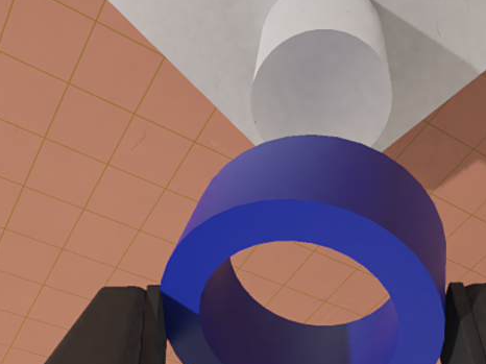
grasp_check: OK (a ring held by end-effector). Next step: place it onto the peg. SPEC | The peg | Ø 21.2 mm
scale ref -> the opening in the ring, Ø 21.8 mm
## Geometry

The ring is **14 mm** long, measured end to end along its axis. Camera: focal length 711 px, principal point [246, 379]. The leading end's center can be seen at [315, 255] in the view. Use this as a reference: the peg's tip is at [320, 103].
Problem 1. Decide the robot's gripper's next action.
Swing the ring's tail end 8 deg to the right, pivoting on its leading end. Shift the ring 4.5 mm nearer to the camera. Then guide it straight on.
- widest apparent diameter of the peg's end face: 143 px
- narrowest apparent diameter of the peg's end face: 136 px
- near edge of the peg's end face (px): [321, 29]
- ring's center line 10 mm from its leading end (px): [302, 304]
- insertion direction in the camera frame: [0.08, -0.70, 0.71]
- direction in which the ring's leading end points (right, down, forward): [0.21, -0.68, 0.71]
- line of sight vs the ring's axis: 34 deg
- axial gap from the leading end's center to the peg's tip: 33.3 mm
